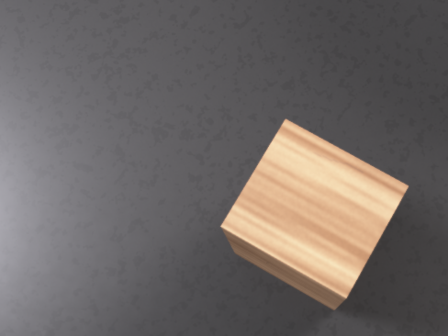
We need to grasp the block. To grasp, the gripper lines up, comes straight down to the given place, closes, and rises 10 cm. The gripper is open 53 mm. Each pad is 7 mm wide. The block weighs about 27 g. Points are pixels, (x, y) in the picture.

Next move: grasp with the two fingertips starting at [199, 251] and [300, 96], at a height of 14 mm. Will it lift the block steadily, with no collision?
No
